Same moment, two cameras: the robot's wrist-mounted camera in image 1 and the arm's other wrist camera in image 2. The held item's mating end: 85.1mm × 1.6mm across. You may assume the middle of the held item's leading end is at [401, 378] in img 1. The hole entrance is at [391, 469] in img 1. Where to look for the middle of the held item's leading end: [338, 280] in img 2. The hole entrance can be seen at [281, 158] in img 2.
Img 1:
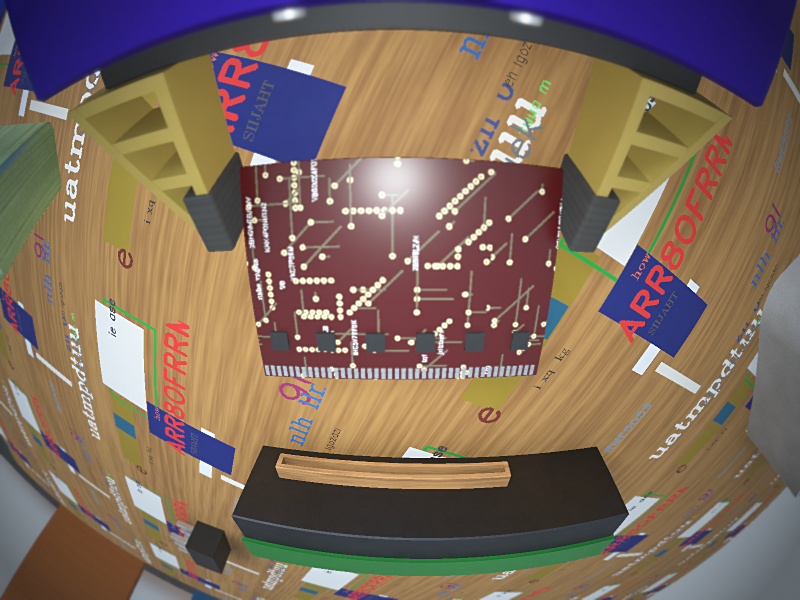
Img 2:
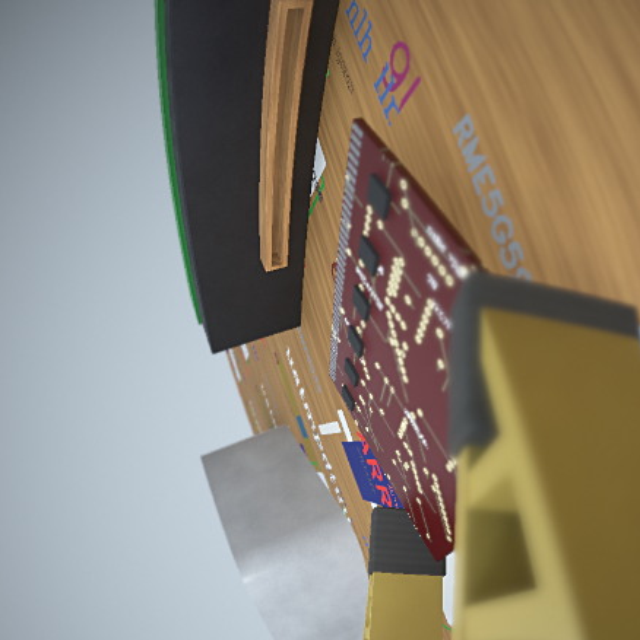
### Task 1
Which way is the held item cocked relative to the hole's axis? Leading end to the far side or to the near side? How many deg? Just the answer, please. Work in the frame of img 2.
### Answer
near side, 1 deg
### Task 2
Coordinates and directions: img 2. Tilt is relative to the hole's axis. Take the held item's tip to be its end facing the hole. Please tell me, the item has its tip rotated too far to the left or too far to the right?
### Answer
Too far to the left.
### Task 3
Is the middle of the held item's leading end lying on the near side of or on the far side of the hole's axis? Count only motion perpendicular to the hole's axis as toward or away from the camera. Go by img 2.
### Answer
far side
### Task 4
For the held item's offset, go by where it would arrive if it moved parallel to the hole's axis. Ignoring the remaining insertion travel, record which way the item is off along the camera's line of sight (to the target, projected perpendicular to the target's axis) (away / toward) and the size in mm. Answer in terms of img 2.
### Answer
Away, 3.2 mm
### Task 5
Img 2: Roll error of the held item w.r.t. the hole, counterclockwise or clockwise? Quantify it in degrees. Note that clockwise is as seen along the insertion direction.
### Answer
counterclockwise, 3 deg
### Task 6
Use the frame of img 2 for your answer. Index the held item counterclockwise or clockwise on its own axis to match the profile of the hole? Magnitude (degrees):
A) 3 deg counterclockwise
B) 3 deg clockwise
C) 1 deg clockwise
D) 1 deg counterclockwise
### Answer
B
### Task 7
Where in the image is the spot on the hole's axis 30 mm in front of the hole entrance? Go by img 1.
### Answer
[390, 413]
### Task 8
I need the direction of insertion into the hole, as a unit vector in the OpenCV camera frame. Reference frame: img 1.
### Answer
[0.01, 0.92, 0.40]
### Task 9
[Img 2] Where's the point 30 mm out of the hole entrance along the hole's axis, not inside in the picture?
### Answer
[317, 227]
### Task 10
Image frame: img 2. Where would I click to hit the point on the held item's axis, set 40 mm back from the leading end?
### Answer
[427, 427]
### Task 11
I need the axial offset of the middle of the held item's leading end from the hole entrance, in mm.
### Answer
44.6 mm
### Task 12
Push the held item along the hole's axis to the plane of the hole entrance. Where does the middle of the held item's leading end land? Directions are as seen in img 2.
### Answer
[280, 168]
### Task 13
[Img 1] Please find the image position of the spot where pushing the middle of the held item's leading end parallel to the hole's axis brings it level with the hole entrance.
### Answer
[401, 470]
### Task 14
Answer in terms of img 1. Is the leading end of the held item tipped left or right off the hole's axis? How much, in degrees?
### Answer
0 deg
